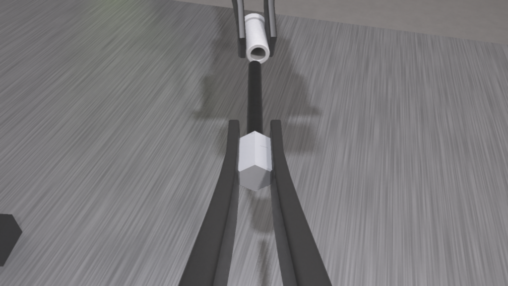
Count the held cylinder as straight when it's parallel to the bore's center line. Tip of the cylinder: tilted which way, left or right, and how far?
4° to the right
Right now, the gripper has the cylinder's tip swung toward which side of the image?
Right
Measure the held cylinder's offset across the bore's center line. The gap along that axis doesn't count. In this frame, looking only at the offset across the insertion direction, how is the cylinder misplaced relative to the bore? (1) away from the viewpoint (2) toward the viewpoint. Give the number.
1
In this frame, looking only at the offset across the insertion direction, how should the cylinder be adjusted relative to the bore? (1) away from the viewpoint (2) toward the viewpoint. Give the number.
2
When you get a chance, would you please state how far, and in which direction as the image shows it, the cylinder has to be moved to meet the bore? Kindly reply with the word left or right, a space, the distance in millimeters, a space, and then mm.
right 2.2 mm
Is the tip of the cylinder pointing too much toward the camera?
No
